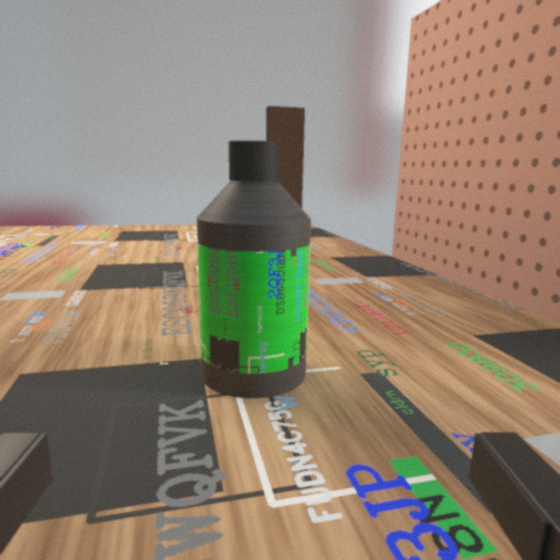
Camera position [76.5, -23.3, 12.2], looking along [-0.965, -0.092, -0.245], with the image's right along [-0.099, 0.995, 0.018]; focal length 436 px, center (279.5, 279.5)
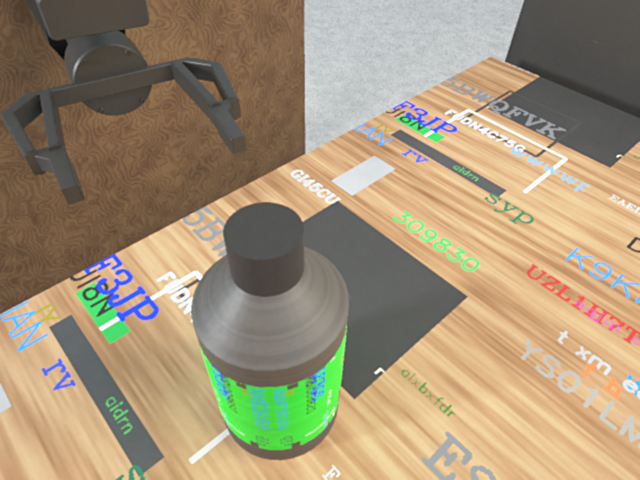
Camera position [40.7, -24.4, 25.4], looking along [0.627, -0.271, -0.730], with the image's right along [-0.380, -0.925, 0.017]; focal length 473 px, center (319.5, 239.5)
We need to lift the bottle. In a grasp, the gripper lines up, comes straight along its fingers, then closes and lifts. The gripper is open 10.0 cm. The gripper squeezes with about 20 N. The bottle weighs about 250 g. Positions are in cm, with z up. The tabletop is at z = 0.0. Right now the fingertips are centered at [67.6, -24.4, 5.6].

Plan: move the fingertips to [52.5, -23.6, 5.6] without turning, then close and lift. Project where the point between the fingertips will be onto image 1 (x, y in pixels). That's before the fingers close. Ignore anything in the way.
[314, 289]

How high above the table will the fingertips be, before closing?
5.6 cm

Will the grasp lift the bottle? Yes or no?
No

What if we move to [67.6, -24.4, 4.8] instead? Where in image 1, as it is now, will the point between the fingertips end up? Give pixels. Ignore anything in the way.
[263, 484]

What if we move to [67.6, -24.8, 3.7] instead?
[250, 521]
